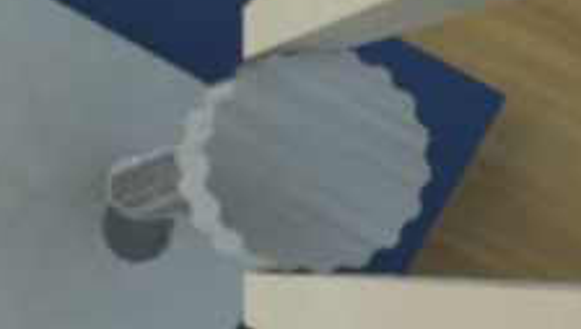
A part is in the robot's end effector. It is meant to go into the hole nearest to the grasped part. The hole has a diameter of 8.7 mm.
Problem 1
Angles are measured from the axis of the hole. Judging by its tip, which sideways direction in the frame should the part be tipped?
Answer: Right

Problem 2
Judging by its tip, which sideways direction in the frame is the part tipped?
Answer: Left

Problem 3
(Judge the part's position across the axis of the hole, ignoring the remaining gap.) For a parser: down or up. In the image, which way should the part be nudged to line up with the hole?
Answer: down
